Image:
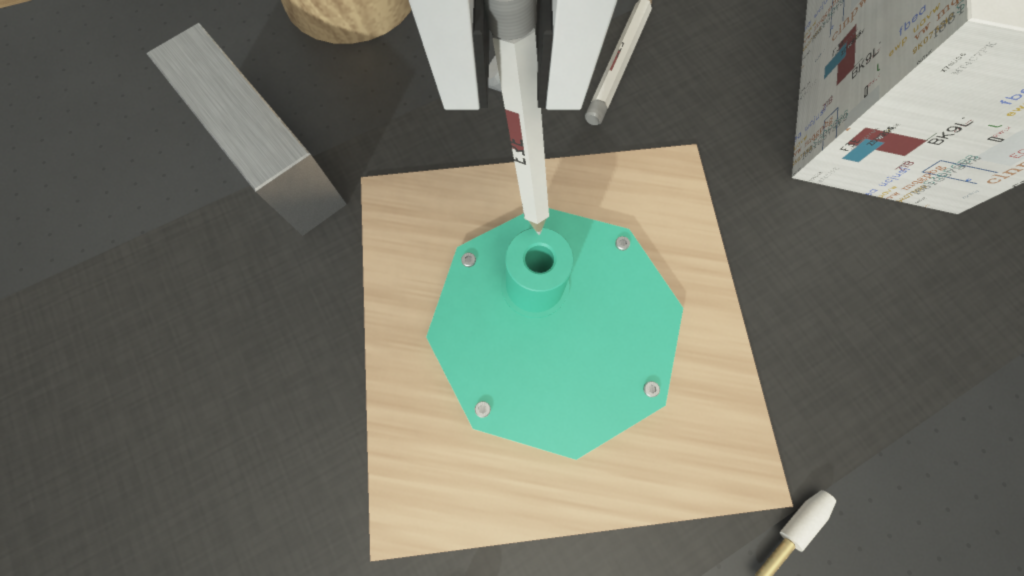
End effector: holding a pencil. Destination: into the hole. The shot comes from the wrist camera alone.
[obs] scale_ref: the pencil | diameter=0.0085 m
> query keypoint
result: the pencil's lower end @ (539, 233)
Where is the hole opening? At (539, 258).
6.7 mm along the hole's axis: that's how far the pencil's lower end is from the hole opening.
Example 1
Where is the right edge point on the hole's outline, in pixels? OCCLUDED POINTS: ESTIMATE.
(554, 260)
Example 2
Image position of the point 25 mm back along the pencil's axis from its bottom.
(534, 194)
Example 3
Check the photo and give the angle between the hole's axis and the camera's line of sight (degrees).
20.9
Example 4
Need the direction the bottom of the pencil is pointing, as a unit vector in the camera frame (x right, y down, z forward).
[0.11, 0.33, 0.94]
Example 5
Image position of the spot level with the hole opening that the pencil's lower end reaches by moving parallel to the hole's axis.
(538, 241)
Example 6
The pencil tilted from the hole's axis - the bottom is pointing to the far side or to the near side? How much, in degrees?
1.6° to the near side
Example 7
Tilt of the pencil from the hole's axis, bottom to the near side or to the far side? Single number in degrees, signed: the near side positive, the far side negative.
1.6
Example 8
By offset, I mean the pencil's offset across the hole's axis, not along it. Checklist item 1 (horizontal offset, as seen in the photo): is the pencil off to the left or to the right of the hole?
Left
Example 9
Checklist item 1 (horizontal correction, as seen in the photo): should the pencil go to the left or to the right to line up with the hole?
Right
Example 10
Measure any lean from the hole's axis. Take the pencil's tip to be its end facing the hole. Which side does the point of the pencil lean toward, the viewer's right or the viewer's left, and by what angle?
The viewer's right, 7.0°
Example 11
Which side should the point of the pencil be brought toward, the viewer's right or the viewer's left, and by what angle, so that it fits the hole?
The viewer's left, 7.0°
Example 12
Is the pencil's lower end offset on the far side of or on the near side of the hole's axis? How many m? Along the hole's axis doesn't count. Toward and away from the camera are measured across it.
0.006 m to the far side
